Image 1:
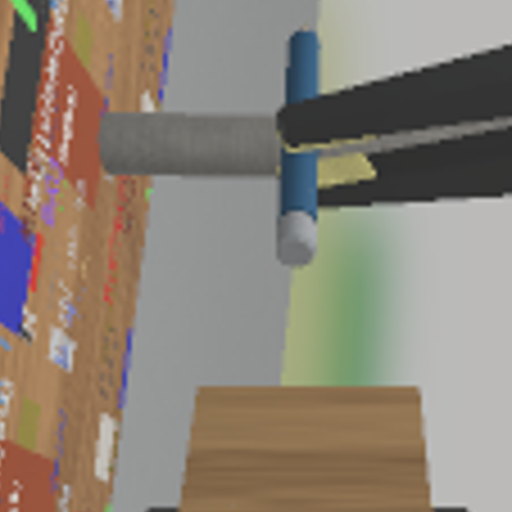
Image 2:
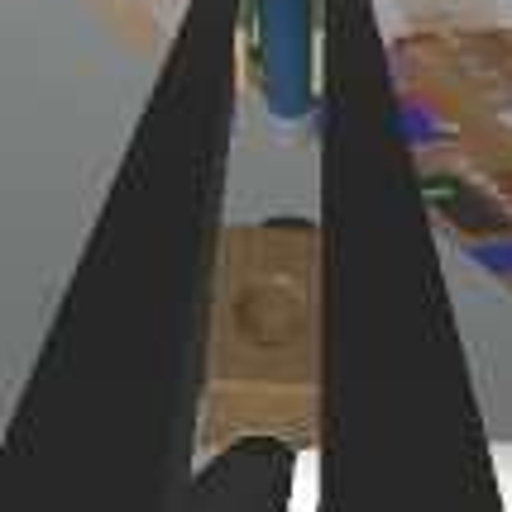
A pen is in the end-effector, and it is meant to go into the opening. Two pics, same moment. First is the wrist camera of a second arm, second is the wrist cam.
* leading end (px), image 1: (295, 253)
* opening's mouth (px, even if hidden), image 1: (318, 435)
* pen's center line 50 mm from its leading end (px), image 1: (300, 129)
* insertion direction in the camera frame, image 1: [0.00, 0.70, -0.71]
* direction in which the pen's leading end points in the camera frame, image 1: [0.00, 0.78, -0.63]
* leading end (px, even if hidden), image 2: (293, 130)
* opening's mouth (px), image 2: (270, 309)
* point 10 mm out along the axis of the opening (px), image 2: (273, 288)
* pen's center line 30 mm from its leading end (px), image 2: (286, 24)
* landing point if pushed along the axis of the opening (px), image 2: (271, 284)
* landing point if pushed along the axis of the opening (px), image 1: (287, 435)

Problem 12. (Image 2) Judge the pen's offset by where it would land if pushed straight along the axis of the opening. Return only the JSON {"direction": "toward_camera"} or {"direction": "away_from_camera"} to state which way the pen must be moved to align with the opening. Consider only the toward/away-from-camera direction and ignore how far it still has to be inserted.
{"direction": "toward_camera"}

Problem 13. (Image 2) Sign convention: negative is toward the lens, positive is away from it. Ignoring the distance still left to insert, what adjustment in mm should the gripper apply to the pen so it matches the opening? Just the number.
-5.6

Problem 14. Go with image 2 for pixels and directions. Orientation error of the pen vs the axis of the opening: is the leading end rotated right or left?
right

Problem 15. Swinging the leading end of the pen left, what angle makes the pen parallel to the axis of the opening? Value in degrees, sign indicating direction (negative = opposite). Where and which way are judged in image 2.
7

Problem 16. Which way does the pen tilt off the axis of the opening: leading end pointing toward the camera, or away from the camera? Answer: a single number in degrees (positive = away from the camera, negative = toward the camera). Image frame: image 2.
1
